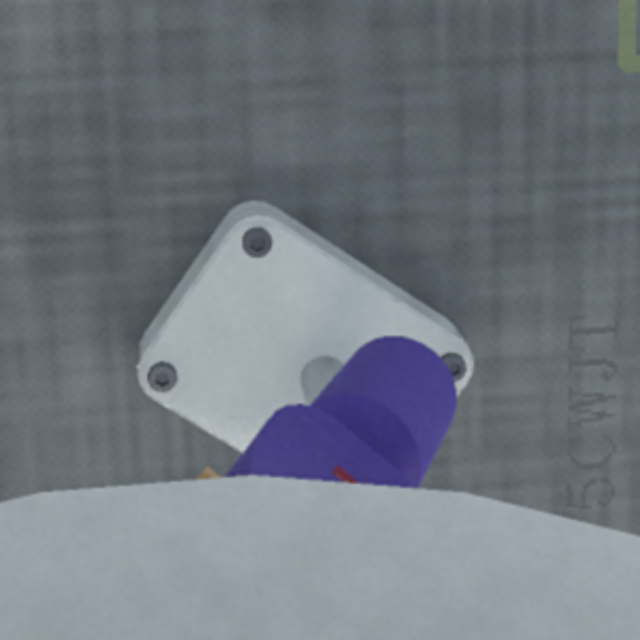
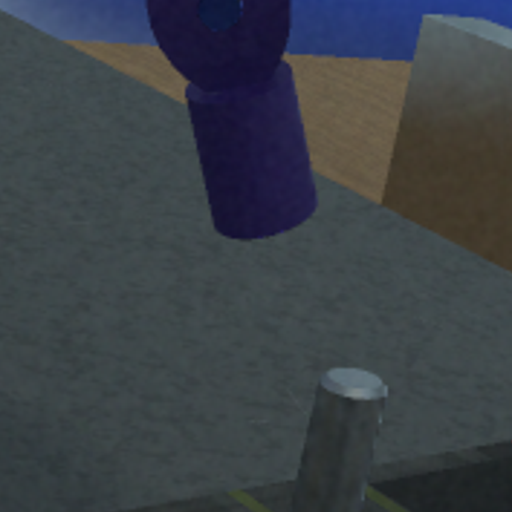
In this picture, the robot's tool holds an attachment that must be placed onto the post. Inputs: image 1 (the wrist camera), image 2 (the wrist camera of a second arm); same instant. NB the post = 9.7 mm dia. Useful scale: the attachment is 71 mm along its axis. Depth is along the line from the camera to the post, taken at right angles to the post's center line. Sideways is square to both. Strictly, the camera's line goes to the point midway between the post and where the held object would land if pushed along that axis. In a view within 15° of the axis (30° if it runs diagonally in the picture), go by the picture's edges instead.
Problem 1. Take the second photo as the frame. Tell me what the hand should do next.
Swing the attachment's back end 21° right and 14° away from the camera, pivoting on its leading end. Move the attachment 17.4 mm right and 22.6 mm towards the camera. Then slide it straight on.
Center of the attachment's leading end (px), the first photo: (399,391)
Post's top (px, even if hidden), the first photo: (371,526)
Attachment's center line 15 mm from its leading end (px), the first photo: (370,435)
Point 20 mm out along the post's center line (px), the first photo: (397,609)
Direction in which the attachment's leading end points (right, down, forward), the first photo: [0.36, -0.13, 0.92]
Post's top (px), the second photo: (355,378)
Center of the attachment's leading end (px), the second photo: (266,214)
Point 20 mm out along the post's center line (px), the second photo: (386,237)
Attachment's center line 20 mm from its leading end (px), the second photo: (241,92)
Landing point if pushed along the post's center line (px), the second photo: (245,306)
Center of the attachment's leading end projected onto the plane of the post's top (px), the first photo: (380,349)
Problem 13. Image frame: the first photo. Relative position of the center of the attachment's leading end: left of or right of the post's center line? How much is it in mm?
10.6 mm right
